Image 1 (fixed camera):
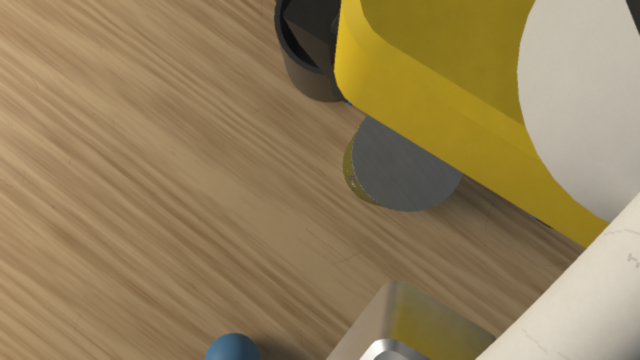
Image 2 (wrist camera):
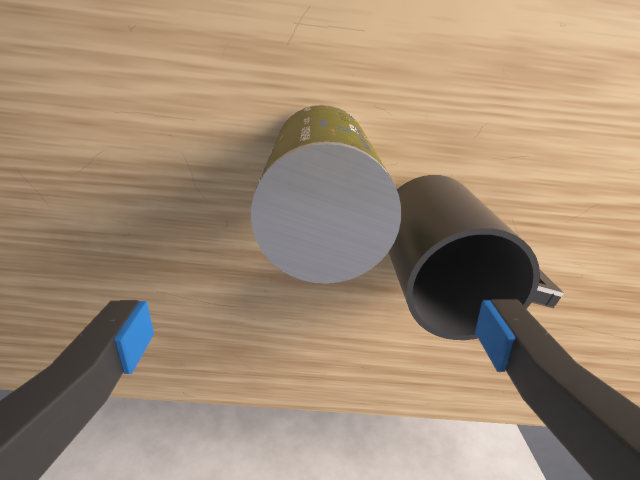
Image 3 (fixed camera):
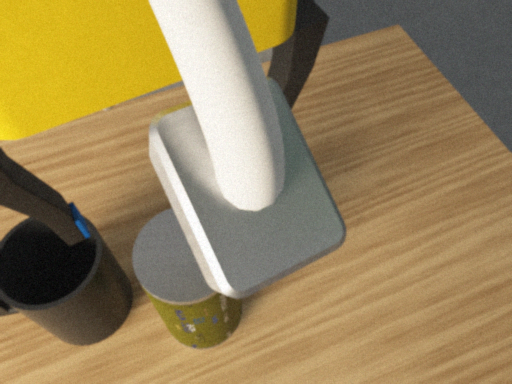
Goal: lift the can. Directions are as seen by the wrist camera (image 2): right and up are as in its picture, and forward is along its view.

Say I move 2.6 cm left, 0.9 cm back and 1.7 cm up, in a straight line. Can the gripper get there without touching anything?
Yes.
